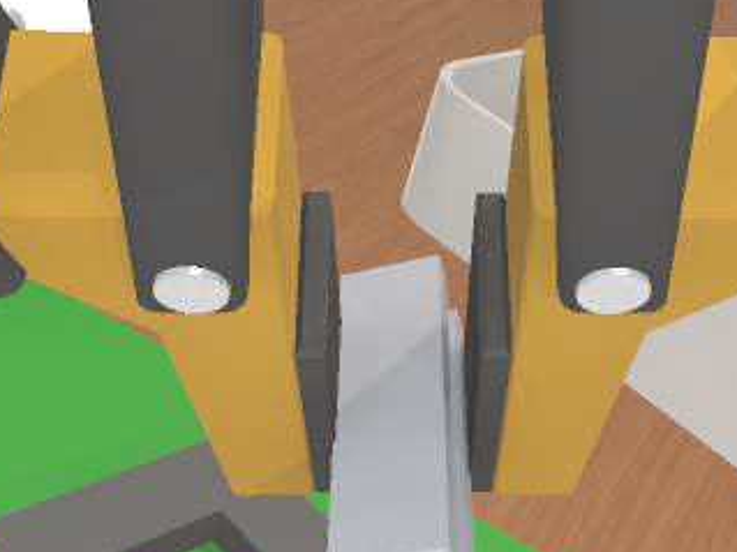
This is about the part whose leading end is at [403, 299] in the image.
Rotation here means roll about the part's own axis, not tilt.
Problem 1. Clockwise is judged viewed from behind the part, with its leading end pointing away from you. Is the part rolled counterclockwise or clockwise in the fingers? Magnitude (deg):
Counterclockwise, 15 deg
